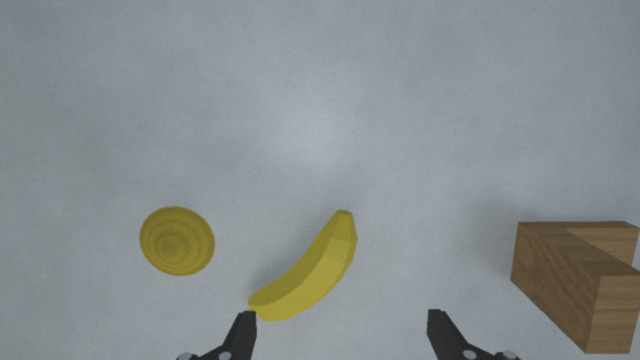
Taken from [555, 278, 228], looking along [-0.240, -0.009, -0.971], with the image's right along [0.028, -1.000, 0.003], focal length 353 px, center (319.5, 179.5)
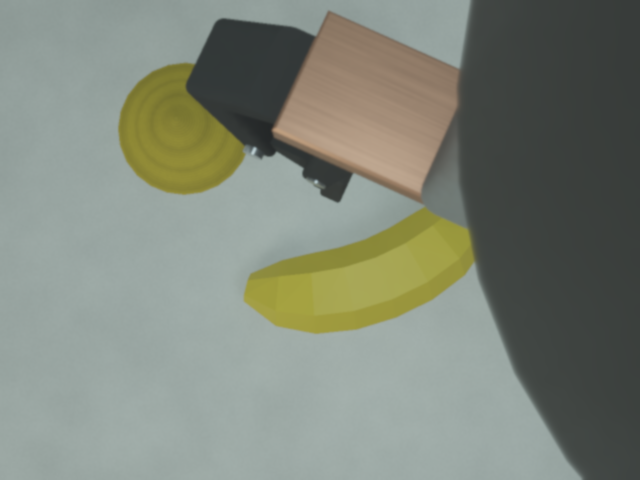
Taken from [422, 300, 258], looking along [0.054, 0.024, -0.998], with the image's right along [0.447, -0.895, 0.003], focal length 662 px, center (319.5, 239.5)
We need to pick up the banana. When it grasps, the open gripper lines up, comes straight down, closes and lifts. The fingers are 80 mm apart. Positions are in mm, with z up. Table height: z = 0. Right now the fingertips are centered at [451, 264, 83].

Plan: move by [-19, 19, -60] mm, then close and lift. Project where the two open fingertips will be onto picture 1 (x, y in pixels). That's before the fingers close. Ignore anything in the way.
[243, 288] and [367, 287]

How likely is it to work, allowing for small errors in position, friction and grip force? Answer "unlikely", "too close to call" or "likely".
unlikely

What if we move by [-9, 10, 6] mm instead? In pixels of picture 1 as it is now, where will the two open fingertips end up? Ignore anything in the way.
[232, 348] and [406, 347]

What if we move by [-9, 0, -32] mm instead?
[266, 301] and [408, 300]

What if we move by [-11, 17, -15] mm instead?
[229, 321] and [383, 320]

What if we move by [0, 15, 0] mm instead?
[224, 322] and [394, 321]

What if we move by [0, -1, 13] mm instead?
[254, 342] and [439, 340]
